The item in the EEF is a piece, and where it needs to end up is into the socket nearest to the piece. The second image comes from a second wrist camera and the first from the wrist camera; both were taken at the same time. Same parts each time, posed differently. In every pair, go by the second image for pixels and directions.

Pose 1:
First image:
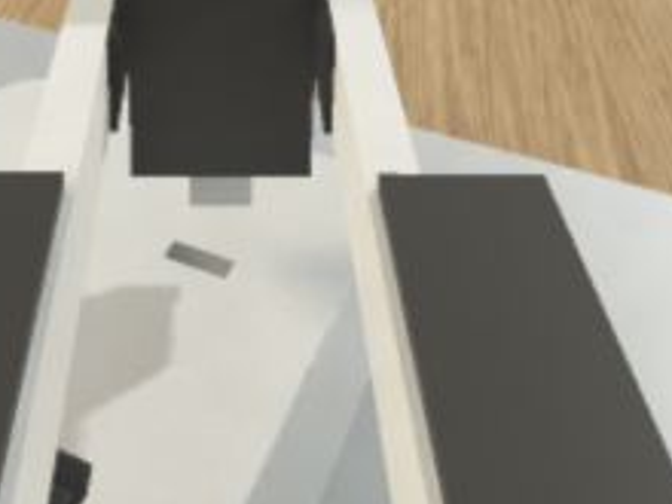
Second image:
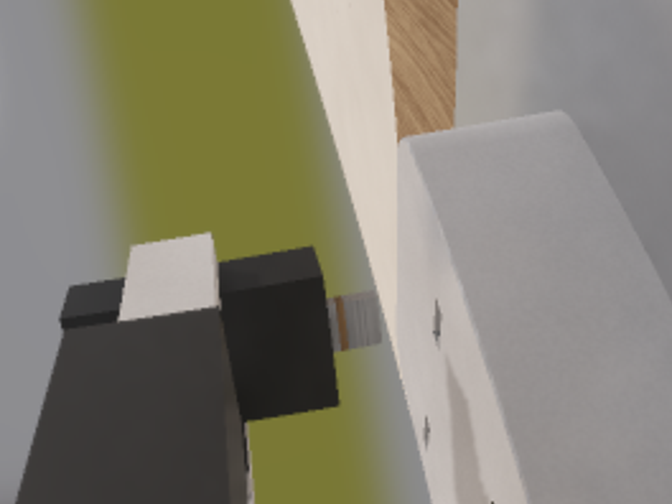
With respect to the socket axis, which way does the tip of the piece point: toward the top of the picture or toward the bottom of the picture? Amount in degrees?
0°

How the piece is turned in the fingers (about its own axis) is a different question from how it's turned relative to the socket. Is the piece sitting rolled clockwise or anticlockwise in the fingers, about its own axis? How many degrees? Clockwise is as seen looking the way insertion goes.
0°

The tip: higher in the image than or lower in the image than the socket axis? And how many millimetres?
higher, 3 mm

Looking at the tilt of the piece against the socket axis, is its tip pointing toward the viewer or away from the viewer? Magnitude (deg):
away, 1°

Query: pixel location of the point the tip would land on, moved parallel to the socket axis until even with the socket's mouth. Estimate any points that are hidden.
(435, 306)

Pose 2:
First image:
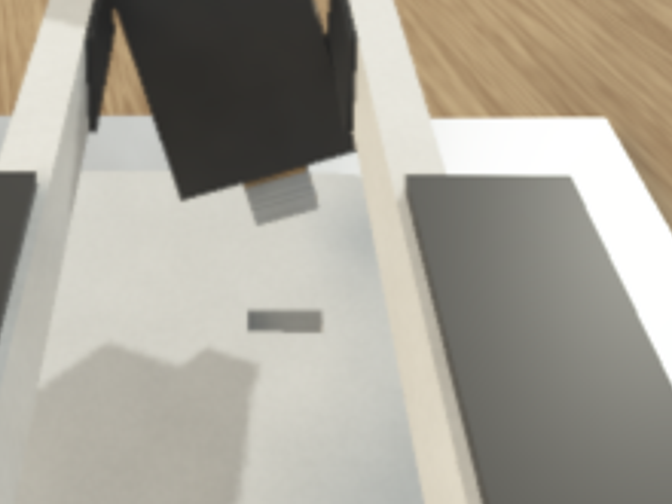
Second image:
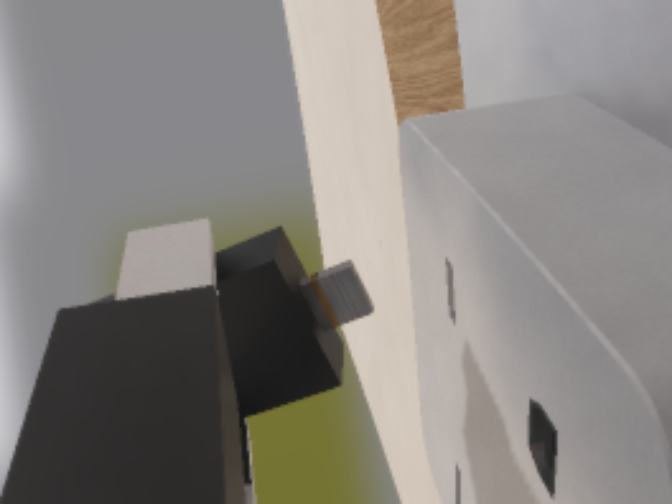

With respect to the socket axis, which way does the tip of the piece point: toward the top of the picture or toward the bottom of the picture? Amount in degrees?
up, 10°

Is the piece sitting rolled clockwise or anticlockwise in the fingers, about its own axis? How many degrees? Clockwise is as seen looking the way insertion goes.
clockwise, 2°

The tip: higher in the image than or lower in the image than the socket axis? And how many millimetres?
higher, 3 mm

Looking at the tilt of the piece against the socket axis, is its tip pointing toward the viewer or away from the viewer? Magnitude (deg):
toward, 18°

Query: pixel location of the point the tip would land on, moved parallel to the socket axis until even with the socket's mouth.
(439, 271)

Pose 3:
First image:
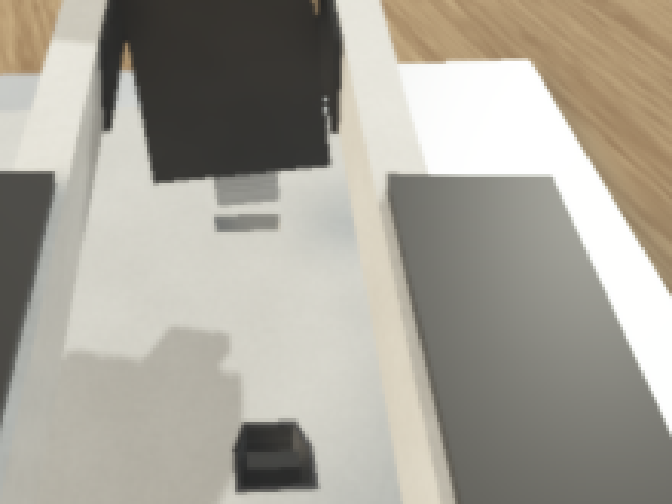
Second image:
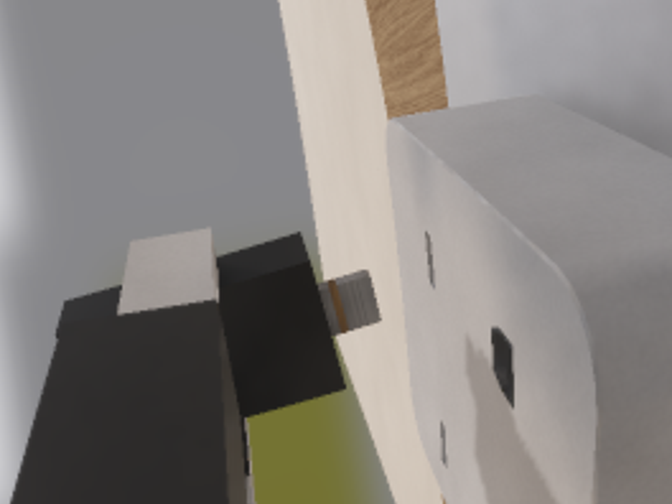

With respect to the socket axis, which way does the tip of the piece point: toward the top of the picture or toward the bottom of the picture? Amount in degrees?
up, 7°

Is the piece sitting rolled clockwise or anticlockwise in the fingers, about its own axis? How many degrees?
0°

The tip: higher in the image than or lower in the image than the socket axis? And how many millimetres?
lower, 4 mm

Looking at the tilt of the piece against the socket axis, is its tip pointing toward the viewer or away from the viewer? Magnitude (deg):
toward, 3°

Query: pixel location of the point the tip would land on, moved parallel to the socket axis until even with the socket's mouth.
(443, 281)

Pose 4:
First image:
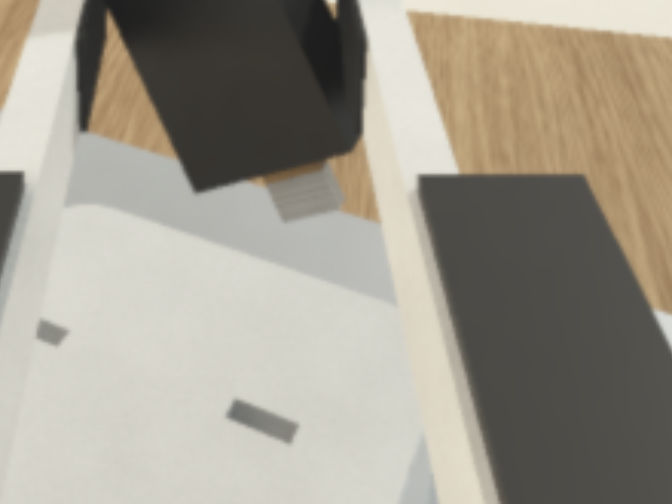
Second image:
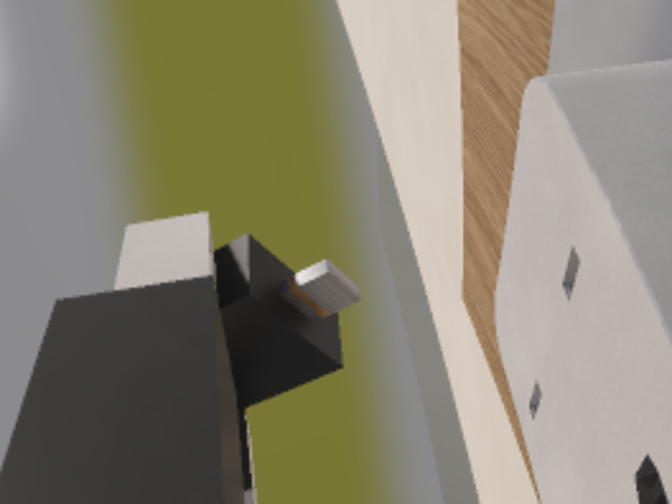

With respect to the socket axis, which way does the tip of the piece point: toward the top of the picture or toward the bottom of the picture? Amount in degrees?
up, 16°

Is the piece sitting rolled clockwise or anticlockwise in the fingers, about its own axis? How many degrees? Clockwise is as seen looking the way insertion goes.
clockwise, 28°

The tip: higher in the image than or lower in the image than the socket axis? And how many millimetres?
higher, 5 mm

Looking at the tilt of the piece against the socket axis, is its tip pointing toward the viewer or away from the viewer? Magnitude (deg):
toward, 27°

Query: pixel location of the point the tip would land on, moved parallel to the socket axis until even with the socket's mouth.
(574, 243)

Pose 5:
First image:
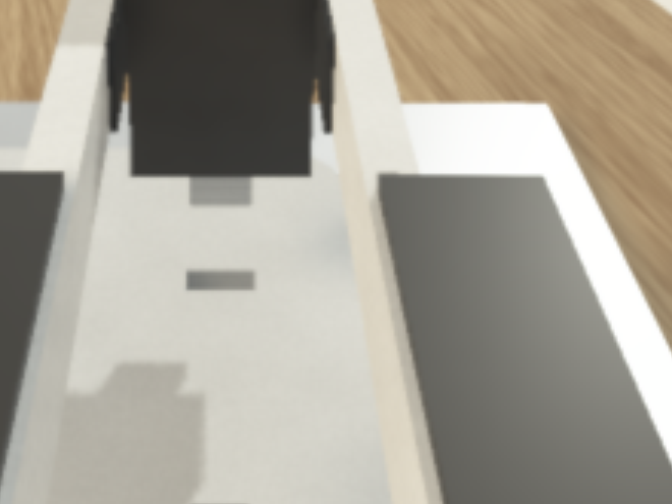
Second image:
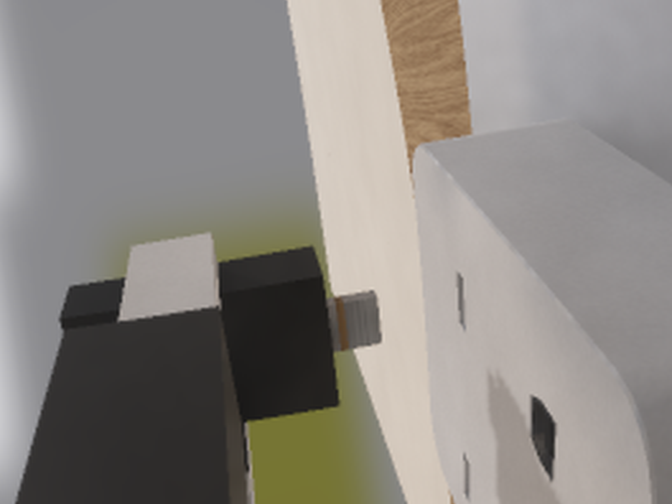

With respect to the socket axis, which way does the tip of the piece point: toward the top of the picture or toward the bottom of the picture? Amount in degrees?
0°

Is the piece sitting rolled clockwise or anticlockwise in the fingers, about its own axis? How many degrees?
0°

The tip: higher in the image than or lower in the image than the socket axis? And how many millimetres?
0 mm

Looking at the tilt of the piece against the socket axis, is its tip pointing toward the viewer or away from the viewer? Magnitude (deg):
0°

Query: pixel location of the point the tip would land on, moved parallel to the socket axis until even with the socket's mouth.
(461, 300)
